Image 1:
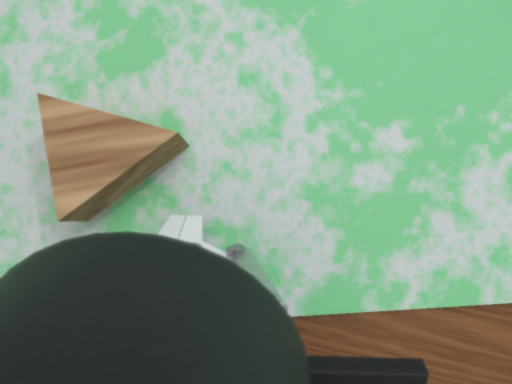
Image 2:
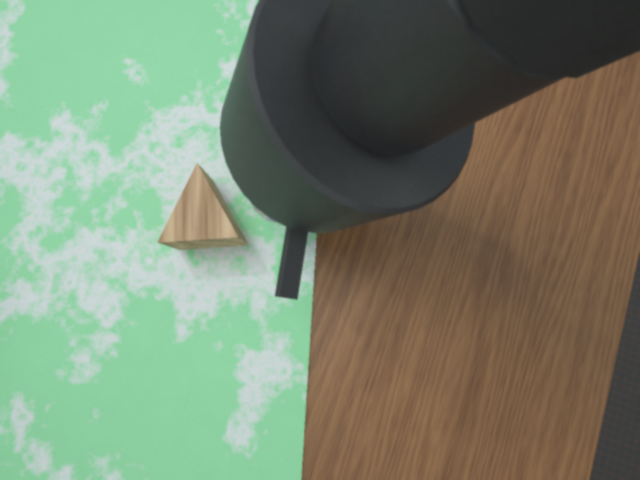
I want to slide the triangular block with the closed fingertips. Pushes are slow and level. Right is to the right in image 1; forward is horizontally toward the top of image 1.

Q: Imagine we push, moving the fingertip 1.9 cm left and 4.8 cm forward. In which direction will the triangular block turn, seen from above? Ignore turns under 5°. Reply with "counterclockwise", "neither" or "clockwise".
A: counterclockwise

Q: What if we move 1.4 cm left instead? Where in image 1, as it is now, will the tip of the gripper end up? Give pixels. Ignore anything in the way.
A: (148, 239)

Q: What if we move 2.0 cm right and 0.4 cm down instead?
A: (241, 239)
